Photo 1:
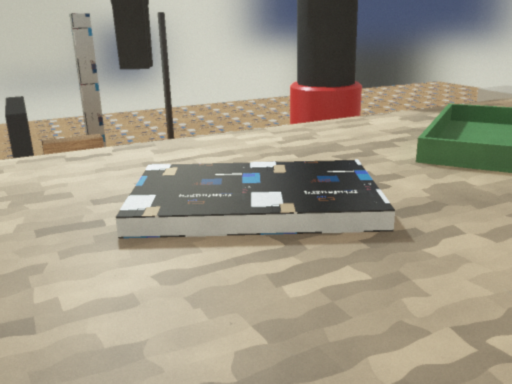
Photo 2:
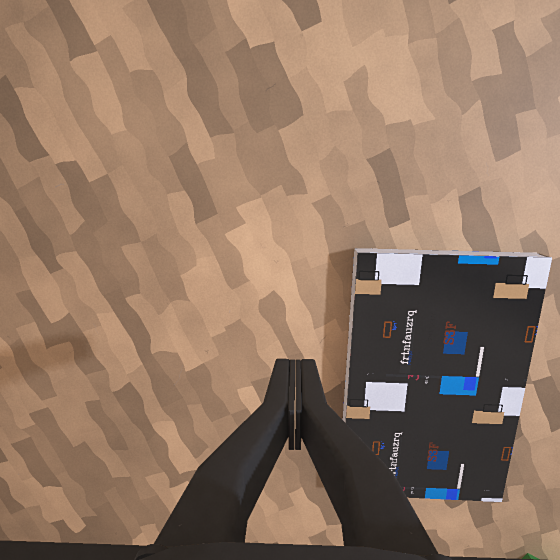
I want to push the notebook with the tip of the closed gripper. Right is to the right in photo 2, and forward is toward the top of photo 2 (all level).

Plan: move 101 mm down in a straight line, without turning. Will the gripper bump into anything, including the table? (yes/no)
yes
